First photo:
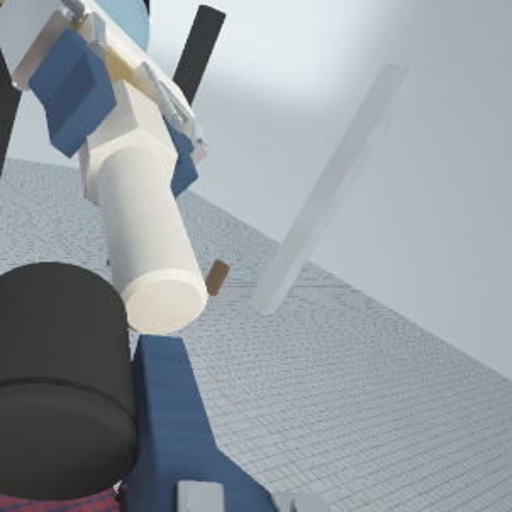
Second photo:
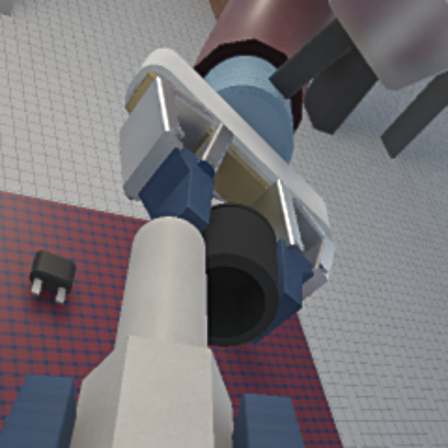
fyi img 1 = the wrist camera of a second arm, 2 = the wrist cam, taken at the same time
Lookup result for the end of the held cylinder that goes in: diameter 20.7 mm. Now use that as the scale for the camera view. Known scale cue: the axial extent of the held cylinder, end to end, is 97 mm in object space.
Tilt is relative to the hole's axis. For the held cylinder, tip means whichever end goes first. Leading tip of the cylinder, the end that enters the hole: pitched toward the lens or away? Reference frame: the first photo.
Away

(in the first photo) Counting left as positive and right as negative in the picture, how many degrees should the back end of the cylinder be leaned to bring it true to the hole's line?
-4°

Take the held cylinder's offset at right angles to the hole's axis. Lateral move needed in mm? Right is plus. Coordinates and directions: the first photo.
-25 mm

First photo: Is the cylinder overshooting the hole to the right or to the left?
right
